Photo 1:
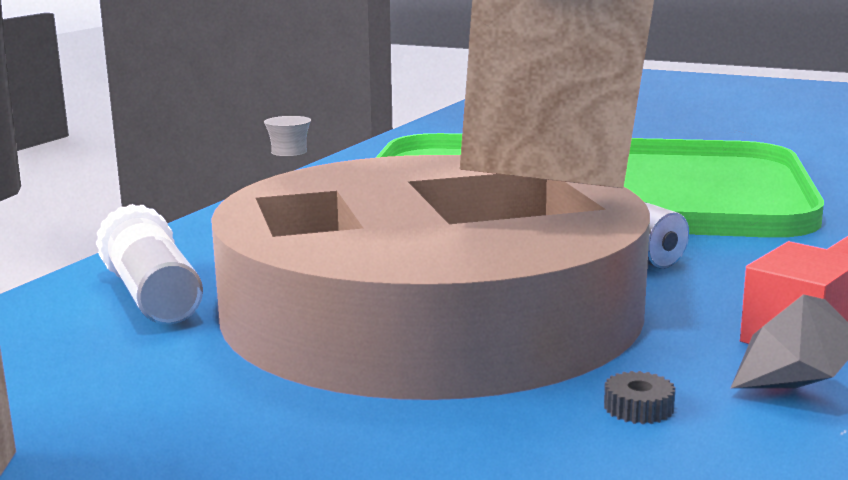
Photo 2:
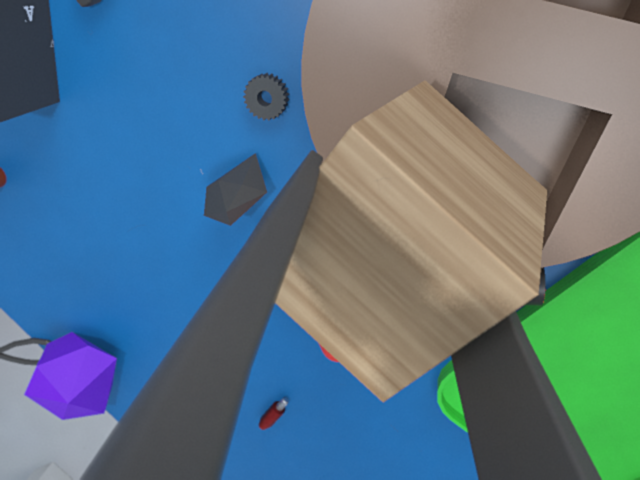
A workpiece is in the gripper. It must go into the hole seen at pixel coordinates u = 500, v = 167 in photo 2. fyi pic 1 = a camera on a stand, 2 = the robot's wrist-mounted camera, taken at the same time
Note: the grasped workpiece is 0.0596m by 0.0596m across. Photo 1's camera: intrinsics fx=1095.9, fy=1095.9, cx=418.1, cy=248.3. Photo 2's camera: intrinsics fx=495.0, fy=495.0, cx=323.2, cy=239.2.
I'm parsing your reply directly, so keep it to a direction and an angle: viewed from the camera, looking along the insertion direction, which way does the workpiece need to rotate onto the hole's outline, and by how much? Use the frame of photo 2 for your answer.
counterclockwise 24°
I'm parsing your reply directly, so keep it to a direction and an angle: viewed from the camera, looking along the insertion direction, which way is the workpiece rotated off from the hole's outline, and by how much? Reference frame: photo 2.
clockwise 24°
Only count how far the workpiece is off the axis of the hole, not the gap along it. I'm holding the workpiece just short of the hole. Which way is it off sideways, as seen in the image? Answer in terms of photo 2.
Left.
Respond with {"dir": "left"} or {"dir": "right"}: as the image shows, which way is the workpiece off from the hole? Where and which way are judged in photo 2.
{"dir": "left"}
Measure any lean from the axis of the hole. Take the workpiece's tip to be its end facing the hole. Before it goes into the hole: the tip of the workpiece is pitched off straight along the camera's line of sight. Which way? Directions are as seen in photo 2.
Away from the lens
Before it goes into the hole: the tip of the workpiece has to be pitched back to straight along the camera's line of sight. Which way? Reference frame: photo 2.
Toward the lens
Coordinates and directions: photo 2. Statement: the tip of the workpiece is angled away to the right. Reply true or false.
true
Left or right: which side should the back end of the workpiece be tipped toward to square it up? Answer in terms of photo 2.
Right
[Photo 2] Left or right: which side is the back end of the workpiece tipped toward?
Left
